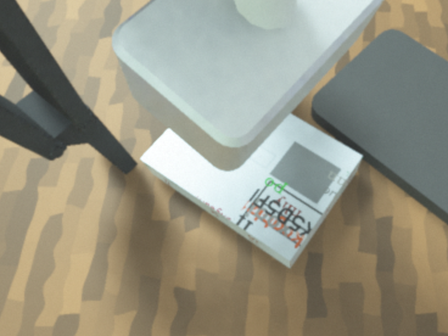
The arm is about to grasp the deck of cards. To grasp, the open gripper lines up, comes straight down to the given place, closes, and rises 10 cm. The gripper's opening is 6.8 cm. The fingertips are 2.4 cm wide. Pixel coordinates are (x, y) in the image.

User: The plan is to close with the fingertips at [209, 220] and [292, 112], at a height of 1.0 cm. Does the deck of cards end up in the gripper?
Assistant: Yes
